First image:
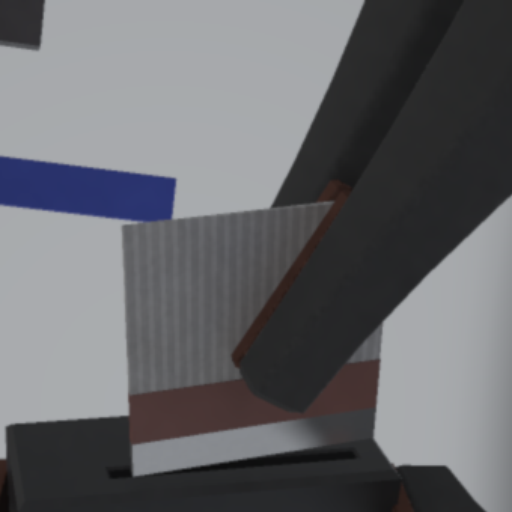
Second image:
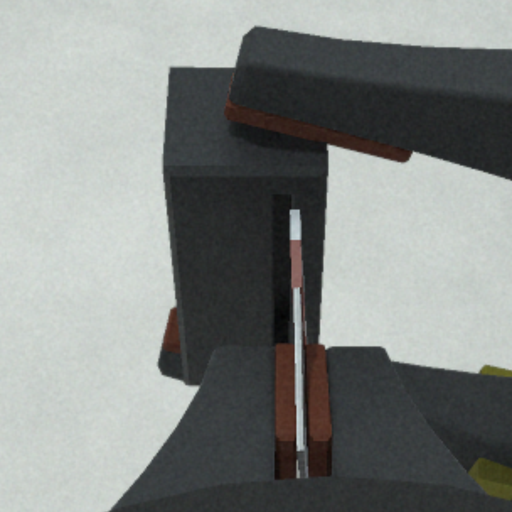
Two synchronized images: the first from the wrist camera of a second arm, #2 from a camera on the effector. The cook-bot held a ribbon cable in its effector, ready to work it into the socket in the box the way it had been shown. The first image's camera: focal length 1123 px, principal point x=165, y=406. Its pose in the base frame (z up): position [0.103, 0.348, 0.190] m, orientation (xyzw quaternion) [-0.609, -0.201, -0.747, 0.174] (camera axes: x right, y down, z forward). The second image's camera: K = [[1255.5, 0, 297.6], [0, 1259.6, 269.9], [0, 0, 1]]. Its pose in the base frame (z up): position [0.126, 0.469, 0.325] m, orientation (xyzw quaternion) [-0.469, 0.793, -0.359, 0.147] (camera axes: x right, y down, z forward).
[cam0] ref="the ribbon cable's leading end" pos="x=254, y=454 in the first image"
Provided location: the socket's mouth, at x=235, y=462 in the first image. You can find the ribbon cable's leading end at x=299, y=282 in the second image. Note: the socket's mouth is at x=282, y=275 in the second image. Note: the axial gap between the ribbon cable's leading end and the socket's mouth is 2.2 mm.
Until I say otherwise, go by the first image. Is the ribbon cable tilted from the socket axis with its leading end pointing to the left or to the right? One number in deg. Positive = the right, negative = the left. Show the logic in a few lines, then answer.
Leading end at x=254, y=454
20 mm back along its center line: x=259, y=289
If it were straight, that would be at x=269, y=287
The difference has a component of 10.1 px to the left
At about 9.87 px/mm, that's 10.1 / 9.87 = 1.0 mm
Its rear end leans asin(1.0 / 20) = 3° that way, so its leading end points to the right
Final answer: 3
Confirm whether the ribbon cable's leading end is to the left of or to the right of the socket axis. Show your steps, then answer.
Leading end at x=254, y=454, socket at x=235, y=462
Gap along the axis ≈ 2.2 mm
Pushed straight in, it lands at x=253, y=470
Its miss has a component of 18.8 px to the right
Scale that way ≈ 8.94 px/mm
Offset = 18.8 / 8.94 = 2.1 mm
Final answer: right
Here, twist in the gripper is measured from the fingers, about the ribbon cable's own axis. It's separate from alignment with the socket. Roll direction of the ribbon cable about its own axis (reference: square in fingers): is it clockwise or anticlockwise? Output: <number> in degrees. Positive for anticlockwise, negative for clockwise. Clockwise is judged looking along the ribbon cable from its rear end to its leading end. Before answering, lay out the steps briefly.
Across its leading end, its midline runs from x=133, y=473 to x=370, y=435
Square in the fingers, that would run from x=132, y=470 to x=373, y=438
So it's rolled about 3° anticlockwise
Final answer: 3
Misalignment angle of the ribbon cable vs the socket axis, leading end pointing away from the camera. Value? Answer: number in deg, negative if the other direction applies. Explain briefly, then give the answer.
If it were straight, the ribbon cable would be seen about 58° from end-on
It's seen about 57° from end-on
Its rear end leans 58 - 57 = 1° nearer to the camera, so its leading end points further from the camera
Final answer: 1
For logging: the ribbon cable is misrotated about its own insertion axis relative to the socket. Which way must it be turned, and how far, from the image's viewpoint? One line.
clockwise 3 degrees
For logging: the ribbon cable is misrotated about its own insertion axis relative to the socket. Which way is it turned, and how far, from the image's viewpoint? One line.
counterclockwise 3 degrees
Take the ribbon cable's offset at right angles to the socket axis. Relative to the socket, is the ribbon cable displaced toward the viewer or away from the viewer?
Toward the viewer
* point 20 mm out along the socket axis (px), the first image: x=247, y=300
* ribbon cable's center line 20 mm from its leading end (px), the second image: x=303, y=437
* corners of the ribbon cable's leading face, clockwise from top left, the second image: x=290, y=210, x=299, y=210, x=307, y=344, x=298, y=344
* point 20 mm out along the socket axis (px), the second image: x=283, y=422
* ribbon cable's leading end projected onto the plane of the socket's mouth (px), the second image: x=299, y=267
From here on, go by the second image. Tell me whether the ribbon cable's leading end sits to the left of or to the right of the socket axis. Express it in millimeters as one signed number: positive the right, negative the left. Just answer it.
2.0
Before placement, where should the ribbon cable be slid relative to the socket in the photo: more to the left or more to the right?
It should be slid more to the left.
